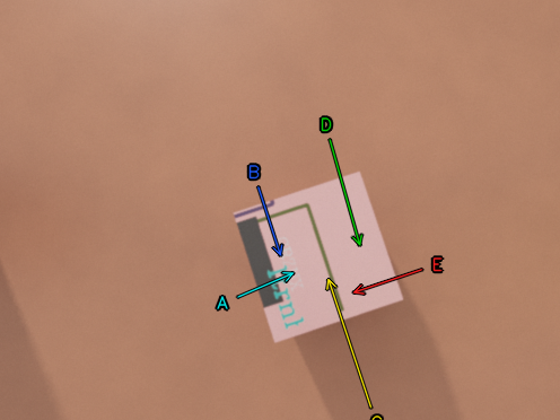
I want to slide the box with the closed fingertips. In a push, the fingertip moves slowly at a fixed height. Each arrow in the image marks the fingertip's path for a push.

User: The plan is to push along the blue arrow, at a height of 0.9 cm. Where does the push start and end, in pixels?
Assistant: From [258, 186] to [280, 254]

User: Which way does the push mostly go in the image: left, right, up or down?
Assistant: down

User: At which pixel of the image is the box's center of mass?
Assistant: [321, 260]

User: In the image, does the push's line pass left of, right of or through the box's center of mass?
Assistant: Left of it

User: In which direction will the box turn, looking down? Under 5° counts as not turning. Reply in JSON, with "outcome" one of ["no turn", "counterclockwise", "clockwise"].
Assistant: {"outcome": "counterclockwise"}
